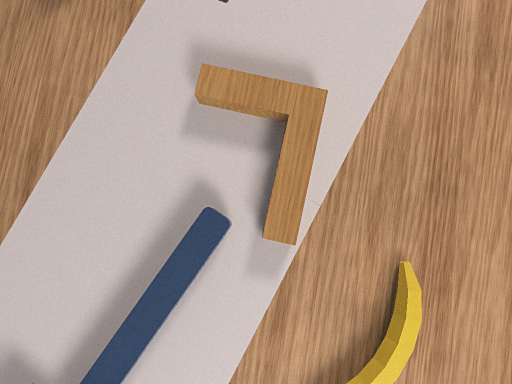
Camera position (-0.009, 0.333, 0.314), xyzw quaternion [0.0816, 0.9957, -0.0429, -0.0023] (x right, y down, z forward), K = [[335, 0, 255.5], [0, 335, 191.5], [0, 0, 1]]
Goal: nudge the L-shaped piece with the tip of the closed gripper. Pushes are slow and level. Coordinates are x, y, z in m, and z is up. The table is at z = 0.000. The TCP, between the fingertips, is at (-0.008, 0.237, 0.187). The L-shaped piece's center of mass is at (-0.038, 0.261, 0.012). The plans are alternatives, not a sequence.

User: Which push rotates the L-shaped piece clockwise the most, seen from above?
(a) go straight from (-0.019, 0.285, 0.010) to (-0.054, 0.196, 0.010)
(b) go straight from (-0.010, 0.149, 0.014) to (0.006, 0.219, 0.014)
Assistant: (a)

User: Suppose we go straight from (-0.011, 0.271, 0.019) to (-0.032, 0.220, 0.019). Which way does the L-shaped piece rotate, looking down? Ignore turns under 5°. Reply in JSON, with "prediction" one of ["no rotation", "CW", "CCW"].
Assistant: {"prediction": "CW"}

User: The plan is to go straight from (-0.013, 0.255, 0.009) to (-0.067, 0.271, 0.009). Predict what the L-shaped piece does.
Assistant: It slides along with almost no turn.

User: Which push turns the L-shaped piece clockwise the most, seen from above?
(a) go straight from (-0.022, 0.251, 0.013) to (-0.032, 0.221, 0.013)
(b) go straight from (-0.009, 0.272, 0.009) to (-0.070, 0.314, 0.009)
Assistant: (a)

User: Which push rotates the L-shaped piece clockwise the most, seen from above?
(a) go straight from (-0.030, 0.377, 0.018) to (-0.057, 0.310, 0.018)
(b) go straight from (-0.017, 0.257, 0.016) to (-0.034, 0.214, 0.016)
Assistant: (b)
